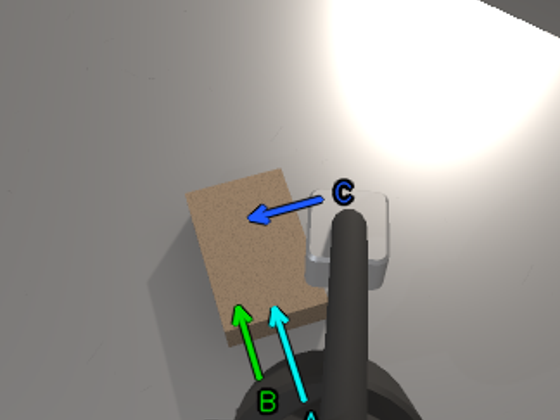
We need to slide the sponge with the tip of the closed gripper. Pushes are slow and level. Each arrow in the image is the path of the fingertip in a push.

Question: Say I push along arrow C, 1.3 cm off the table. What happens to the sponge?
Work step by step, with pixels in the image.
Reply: The push goes from [320, 199] to [251, 218].
In the image, it goes mostly left.
The center of mass is at [255, 255].
The push's line passes above the center of mass.
Pushing left, above the center of mass, turns it counterclockwise.
Answer: It slides, and turns counterclockwise by about 30° (seen from above).
